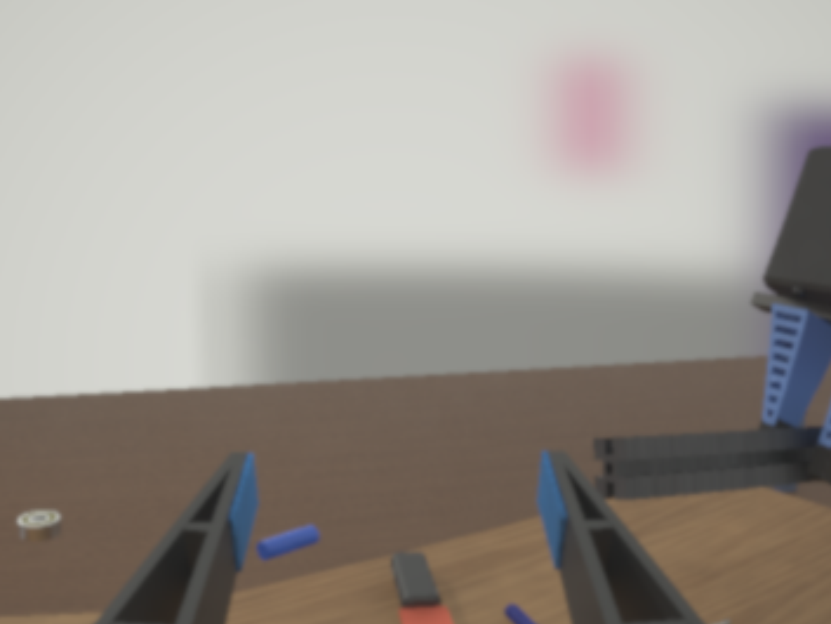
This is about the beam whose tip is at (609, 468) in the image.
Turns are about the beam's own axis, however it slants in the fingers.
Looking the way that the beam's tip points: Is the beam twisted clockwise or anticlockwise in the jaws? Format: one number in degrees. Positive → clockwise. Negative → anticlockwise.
17
